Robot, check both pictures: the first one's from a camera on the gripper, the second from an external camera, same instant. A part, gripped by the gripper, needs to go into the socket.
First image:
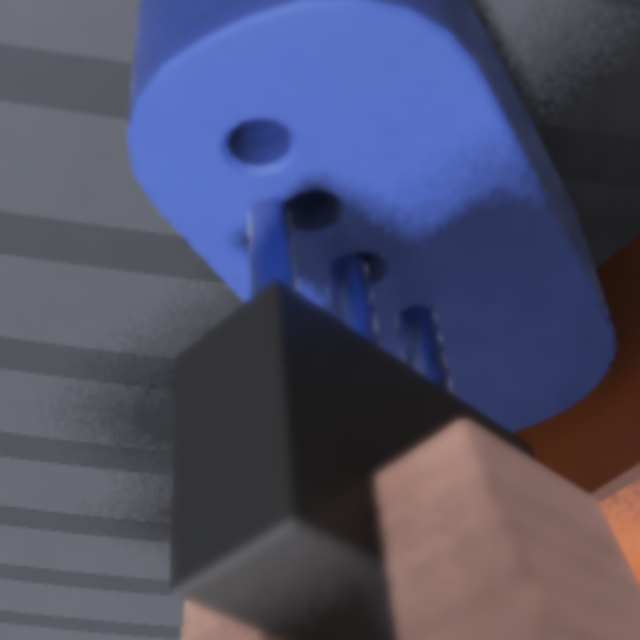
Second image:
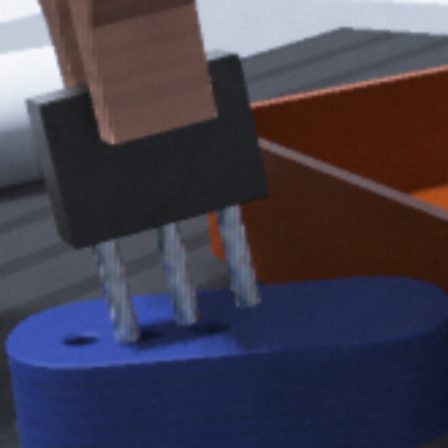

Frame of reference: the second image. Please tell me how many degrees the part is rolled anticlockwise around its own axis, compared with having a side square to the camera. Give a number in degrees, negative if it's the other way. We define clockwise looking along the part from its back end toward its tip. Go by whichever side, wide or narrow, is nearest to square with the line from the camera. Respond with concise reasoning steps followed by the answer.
Across its tip, its midline runs from [117, 342] to [259, 300]
Square to the camera, that would run from [115, 338] to [262, 303]
So it's rolled about 12° anticlockwise
=> 12
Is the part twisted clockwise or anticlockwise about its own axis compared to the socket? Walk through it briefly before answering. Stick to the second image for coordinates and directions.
Across its tip, its midline runs from [117, 342] to [259, 300]
Matched to the socket, that would run from [115, 336] to [262, 305]
So it's rolled about 17° anticlockwise
=> Anticlockwise
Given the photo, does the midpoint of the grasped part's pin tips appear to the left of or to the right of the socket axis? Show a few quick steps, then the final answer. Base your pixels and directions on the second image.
Tip at [188, 321], socket at [145, 333]
Gap along the axis ≈ 1.2 mm
Pushed straight in, it lands at [189, 330]
Its miss has a component of 44.5 px to the right
Scale that way ≈ 7.98 px/mm
Offset = 44.5 / 7.98 = 5.6 mm
=> Right
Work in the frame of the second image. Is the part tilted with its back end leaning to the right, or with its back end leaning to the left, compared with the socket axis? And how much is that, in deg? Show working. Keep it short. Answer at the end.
Tip at [188, 321]
20 mm back along its center line: [152, 166]
If it were straight, that would be at [172, 165]
The difference has a component of 20.4 px to the left
At about 8.25 px/mm, that's 20.4 / 8.25 = 2.5 mm
Its back end leans asin(2.5 / 20) = 7° that way, so its tip points to the right
=> 7° left
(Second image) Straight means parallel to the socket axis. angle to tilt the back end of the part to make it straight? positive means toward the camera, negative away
+4°
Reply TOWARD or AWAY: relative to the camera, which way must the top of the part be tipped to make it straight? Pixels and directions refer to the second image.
TOWARD
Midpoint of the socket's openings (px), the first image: [313, 215]
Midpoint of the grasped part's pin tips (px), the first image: [346, 270]
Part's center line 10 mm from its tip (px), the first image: [360, 366]
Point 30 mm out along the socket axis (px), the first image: [351, 602]
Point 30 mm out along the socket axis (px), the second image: [118, 97]
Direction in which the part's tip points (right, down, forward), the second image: [0.21, 0.93, 0.31]
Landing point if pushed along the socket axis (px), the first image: [344, 258]
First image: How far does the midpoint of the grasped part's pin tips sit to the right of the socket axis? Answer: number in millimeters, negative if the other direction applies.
2.0
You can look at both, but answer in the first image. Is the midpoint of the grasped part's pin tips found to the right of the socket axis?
Yes
